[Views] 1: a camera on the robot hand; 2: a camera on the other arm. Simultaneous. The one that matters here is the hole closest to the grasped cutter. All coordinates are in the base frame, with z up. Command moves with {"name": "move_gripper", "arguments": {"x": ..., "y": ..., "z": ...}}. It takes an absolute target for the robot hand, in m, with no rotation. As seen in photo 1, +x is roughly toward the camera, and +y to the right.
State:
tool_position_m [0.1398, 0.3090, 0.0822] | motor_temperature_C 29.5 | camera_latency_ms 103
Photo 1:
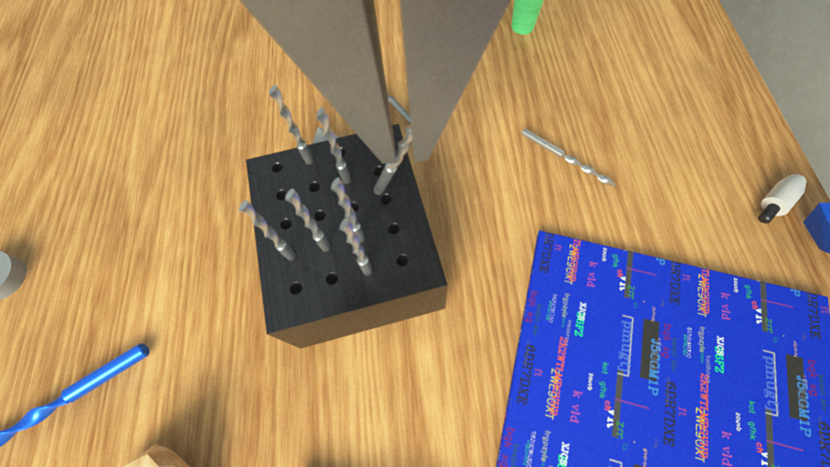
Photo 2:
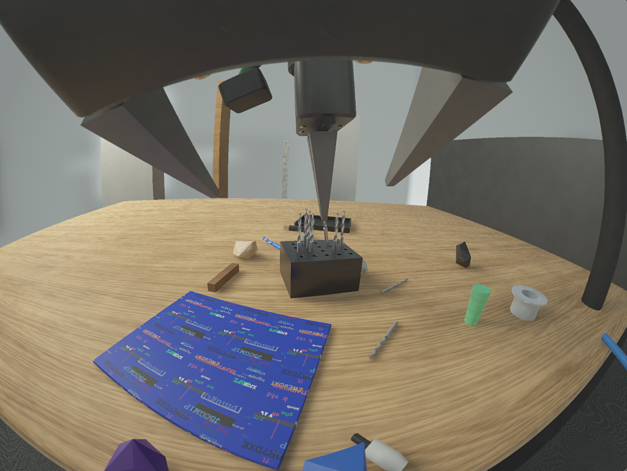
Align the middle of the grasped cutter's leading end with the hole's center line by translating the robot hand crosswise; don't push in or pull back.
{"name": "move_gripper", "arguments": {"x": 0.1400, "y": 0.3112, "z": 0.0822}}
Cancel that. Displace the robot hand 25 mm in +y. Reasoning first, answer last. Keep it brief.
Now at [0.1398, 0.3090, 0.0822]
Move by [0.0000, 0.0250, 0.0000]
x: 0.1398 + 0.0000 = 0.1398
y: 0.3090 + 0.0250 = 0.3340
z: 0.0822 + 0.0000 = 0.0822
Answer: {"name": "move_gripper", "arguments": {"x": 0.1398, "y": 0.3340, "z": 0.0822}}
